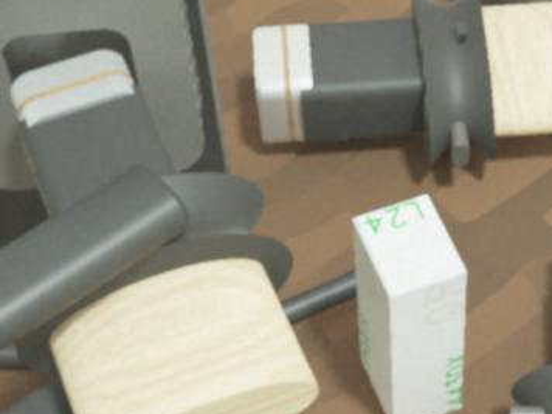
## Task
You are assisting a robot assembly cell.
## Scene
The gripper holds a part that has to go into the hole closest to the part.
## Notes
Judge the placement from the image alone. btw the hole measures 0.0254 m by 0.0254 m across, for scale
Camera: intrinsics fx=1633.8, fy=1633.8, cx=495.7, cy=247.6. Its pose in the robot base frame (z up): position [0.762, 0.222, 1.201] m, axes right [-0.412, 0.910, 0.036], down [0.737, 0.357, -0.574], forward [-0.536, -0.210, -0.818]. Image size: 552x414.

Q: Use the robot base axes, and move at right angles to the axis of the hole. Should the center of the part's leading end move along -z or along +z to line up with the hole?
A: +z
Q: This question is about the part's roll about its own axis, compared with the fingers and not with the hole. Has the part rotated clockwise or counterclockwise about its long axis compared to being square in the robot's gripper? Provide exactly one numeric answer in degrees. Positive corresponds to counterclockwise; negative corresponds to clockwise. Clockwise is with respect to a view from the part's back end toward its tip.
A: 0
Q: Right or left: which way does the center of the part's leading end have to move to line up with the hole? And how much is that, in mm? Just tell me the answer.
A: left, 0.1 mm
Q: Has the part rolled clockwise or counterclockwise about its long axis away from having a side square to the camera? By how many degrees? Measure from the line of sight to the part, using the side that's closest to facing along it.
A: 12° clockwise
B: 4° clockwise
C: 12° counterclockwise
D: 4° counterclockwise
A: B
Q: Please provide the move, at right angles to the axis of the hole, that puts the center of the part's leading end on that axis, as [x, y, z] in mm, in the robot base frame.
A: [-0.2, 0.3, 2.9]
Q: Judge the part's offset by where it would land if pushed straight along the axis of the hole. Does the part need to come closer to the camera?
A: Yes.
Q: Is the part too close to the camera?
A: No.
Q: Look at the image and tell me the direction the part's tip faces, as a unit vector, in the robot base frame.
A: [-0.66, -0.75, -0.05]
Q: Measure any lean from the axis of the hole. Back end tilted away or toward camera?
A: toward
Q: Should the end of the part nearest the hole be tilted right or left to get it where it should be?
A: right
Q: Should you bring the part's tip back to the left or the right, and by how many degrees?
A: The right, 15°
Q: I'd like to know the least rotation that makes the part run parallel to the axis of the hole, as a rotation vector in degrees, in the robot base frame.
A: [-2, 3, -16]
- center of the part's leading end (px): (73, 99)
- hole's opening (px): (73, 74)
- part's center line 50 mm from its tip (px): (146, 276)
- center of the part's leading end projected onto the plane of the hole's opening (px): (73, 83)
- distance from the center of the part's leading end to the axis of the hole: 2.9 mm
